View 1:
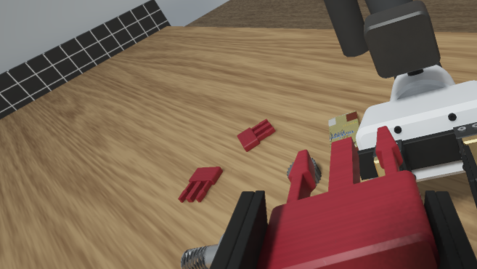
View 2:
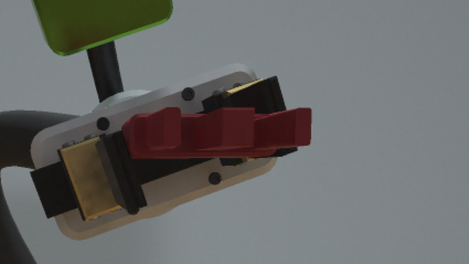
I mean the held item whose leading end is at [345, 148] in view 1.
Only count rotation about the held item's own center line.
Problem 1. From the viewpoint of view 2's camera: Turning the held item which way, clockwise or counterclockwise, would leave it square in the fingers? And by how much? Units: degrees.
counterclockwise, 19°
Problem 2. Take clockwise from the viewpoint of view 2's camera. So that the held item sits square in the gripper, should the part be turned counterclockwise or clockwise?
counterclockwise
